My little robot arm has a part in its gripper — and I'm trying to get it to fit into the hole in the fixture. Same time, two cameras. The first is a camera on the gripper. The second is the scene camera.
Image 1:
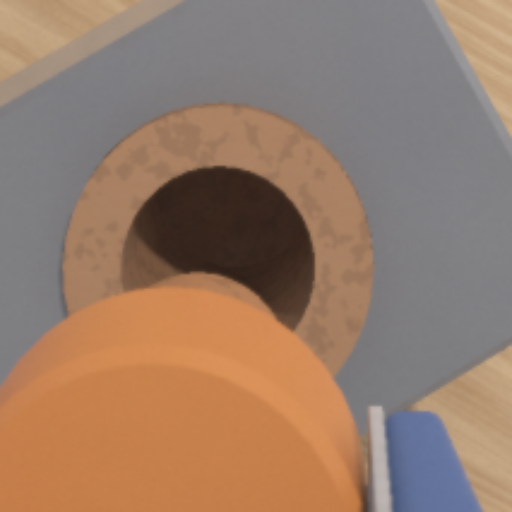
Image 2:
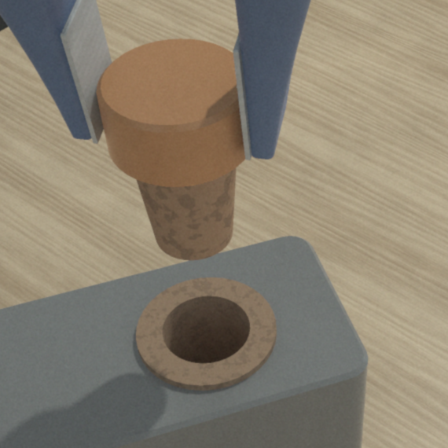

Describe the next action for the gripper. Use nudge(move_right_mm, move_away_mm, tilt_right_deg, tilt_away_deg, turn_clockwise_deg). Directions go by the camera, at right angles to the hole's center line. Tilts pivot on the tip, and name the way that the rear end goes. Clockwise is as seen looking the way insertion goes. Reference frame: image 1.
nudge(0.0, 0.0, 0, 0, 0)

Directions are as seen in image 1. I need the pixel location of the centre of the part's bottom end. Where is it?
[196, 371]

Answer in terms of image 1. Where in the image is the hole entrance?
[218, 267]

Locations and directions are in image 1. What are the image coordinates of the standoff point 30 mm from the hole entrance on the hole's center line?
[199, 355]

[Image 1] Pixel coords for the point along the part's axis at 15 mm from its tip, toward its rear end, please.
[182, 433]

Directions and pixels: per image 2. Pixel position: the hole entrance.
[206, 328]

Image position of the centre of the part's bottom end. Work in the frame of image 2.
[194, 232]

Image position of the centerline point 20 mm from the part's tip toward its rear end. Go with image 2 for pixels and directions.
[185, 165]

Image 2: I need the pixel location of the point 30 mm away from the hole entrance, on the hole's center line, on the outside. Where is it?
[195, 246]

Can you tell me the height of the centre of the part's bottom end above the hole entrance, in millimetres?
34.5

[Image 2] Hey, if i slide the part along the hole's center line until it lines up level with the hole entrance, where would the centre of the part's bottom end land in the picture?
[206, 328]

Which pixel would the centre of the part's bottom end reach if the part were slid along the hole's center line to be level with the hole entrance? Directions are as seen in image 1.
[218, 266]

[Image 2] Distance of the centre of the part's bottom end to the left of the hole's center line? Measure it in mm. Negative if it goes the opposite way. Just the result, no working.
0.0
